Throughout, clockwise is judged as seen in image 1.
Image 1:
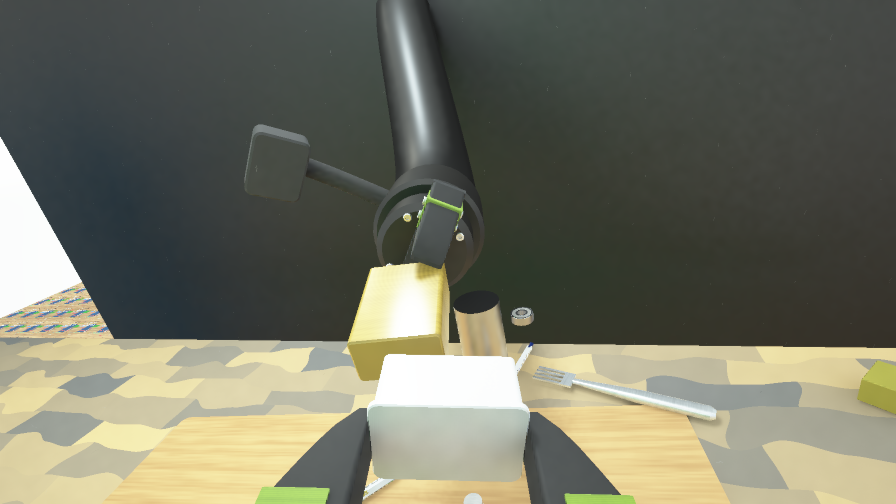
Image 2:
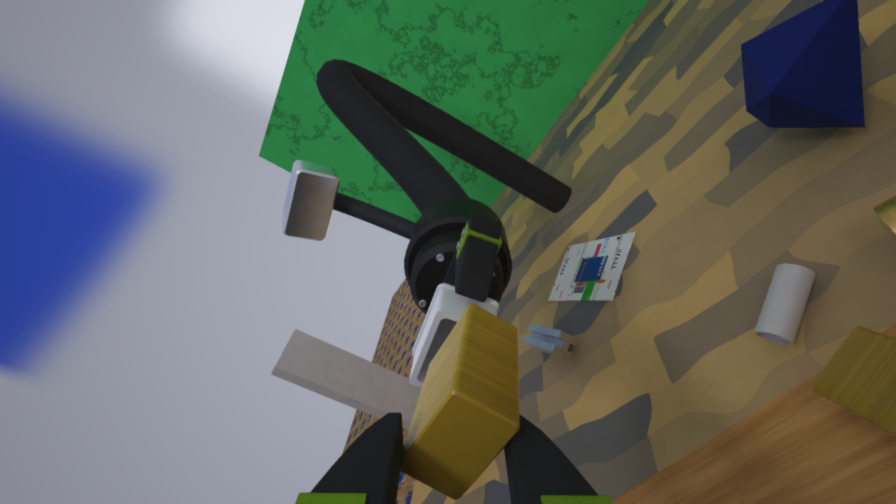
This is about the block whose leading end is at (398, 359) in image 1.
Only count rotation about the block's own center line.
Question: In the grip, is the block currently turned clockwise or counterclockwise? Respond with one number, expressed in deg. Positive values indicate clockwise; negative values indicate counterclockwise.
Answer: -29

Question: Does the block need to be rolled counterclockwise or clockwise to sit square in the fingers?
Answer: clockwise
